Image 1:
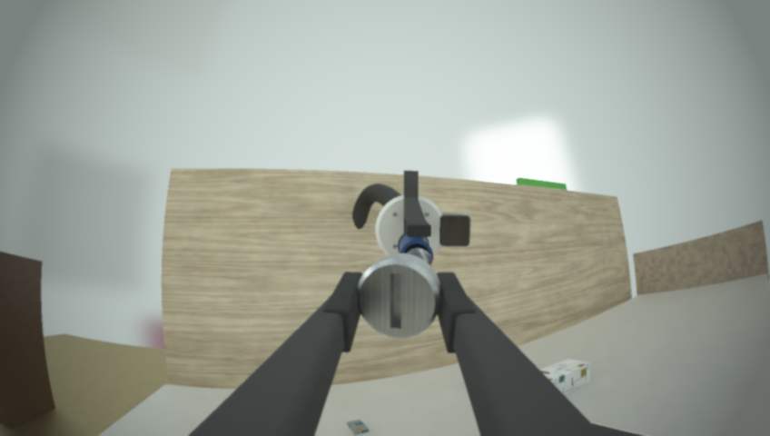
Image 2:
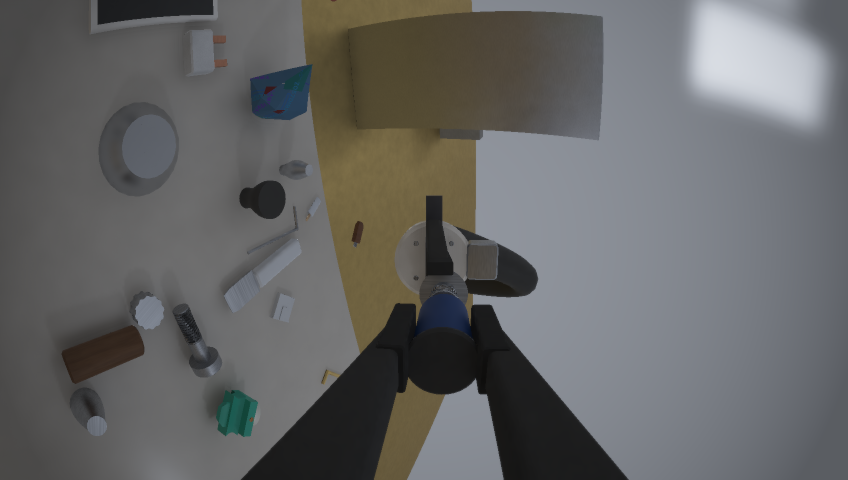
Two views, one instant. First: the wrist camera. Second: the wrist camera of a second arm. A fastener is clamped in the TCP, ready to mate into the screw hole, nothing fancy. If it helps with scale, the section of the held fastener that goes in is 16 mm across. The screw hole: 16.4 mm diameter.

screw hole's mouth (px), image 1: (416, 256)
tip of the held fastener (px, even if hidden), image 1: (418, 261)
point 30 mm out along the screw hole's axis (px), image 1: (420, 268)
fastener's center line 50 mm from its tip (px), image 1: (403, 288)
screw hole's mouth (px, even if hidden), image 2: (443, 317)
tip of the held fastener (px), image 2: (443, 306)
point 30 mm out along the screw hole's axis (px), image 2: (443, 296)
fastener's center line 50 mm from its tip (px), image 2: (443, 294)
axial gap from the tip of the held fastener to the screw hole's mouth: 13.6 mm
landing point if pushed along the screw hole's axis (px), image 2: (443, 317)
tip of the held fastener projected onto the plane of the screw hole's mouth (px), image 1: (416, 256)
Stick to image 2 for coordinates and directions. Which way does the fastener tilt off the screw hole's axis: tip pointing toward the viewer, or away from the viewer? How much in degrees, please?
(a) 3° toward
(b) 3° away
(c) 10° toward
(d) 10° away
c
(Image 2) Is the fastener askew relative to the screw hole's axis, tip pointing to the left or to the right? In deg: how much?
0°
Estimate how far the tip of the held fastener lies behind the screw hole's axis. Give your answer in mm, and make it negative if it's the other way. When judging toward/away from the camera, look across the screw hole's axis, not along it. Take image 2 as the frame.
0.0
